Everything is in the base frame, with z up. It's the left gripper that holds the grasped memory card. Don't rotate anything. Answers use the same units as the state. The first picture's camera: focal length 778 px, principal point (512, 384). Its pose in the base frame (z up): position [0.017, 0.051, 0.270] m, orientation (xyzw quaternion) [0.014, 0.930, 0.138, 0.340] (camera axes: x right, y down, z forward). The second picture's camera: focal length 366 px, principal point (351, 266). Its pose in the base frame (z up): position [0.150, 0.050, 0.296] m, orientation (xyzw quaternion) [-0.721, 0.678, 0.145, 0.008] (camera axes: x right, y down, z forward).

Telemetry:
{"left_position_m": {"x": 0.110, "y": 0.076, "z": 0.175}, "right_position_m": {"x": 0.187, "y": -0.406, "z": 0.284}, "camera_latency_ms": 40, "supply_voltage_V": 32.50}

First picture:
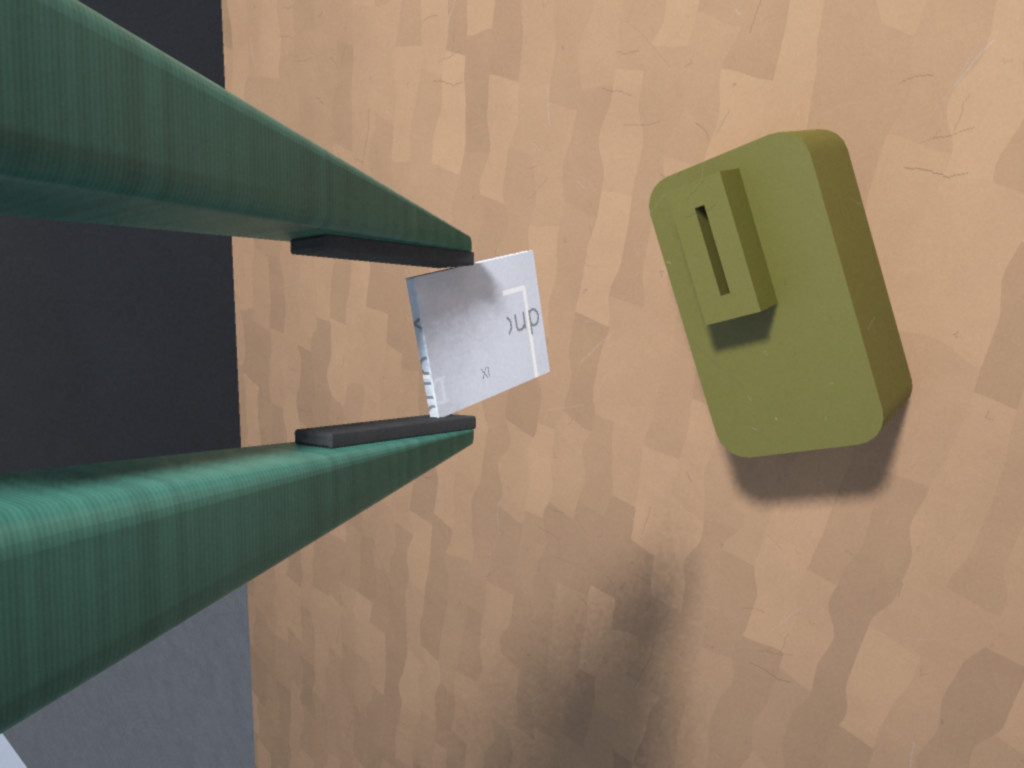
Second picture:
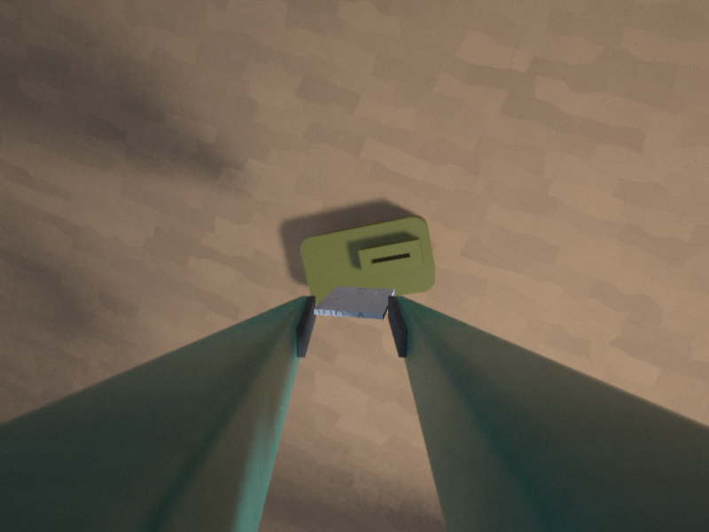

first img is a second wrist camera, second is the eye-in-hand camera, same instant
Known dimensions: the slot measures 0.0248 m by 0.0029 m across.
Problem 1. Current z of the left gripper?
0.175

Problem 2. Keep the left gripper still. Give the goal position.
{"x": 0.110, "y": 0.076, "z": 0.175}
